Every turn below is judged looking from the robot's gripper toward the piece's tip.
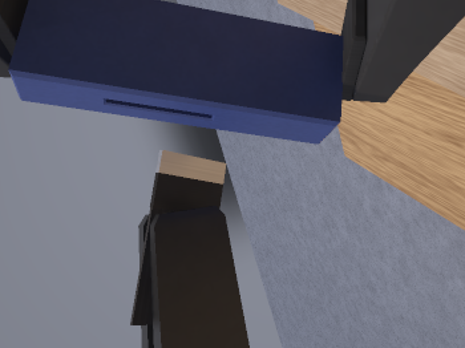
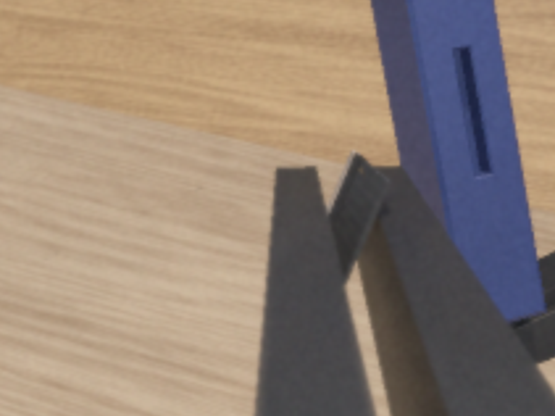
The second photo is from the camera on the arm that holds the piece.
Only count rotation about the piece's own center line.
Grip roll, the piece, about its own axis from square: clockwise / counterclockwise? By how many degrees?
Clockwise, 23°
